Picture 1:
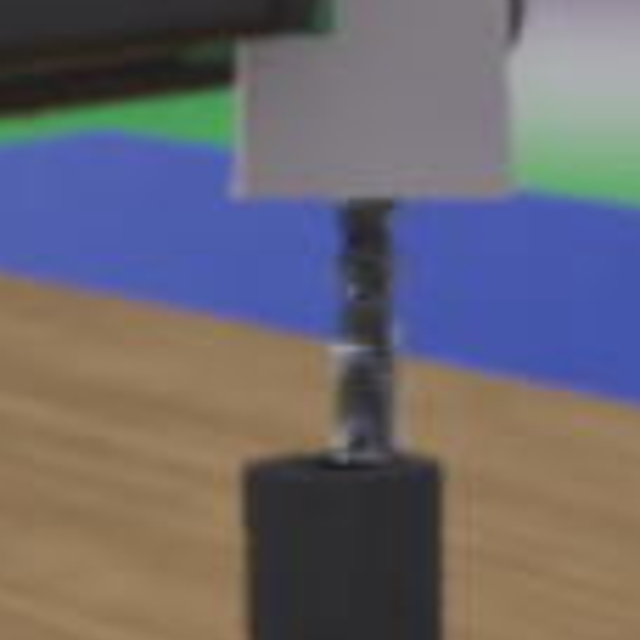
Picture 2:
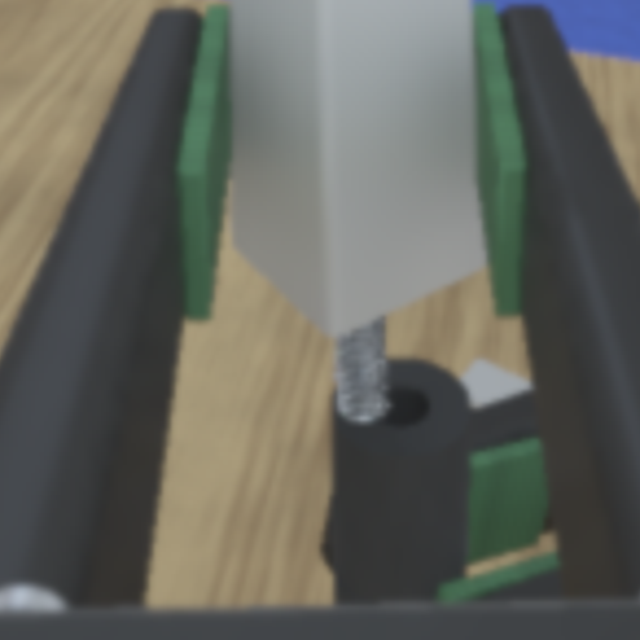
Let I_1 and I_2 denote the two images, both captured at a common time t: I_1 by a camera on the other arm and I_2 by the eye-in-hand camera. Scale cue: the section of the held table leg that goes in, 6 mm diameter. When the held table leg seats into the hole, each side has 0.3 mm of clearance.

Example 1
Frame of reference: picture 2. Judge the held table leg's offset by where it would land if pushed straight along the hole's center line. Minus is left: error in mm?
-4.4 mm

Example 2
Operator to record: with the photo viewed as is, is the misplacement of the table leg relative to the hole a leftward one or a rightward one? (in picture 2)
Leftward
